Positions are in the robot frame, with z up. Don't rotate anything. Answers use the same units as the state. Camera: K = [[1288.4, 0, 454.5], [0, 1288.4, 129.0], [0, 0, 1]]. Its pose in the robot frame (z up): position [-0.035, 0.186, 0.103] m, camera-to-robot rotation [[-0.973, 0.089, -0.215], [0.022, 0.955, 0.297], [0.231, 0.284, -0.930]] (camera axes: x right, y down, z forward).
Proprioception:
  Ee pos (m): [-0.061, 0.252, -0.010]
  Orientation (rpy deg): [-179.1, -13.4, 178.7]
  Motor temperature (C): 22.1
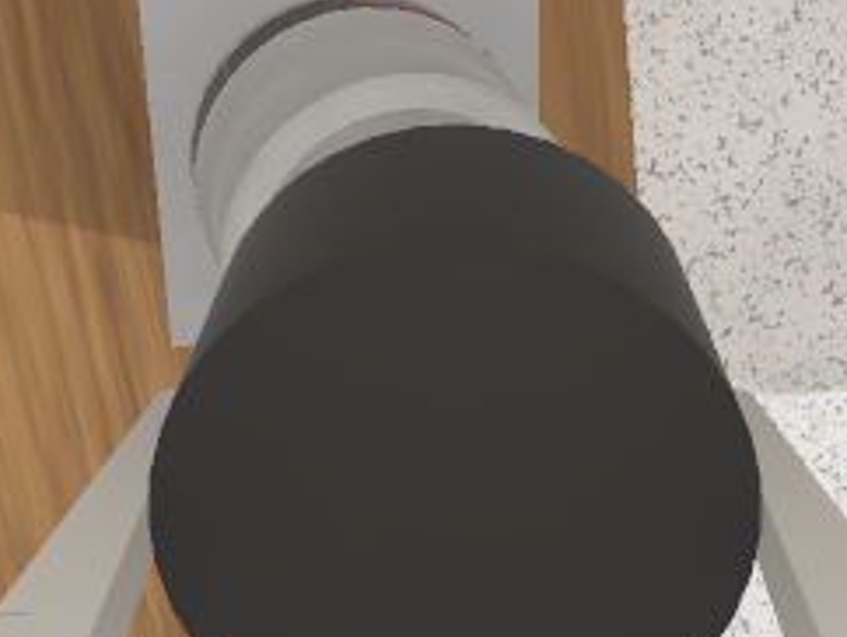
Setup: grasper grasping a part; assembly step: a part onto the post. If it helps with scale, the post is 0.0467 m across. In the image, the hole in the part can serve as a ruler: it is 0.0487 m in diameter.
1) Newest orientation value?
[-179.1, -13.4, 178.7]
